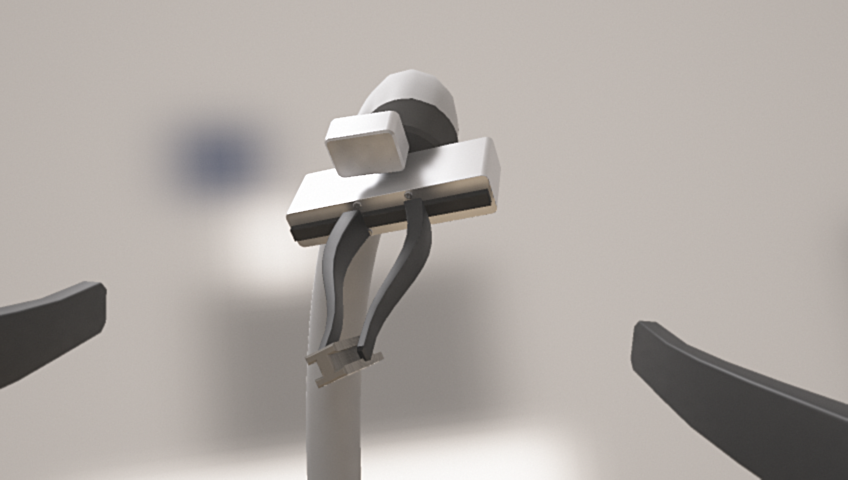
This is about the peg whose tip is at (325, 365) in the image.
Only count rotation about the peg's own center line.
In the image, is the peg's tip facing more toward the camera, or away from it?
Toward
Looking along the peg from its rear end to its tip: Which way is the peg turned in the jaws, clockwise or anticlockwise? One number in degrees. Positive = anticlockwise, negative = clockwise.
-17
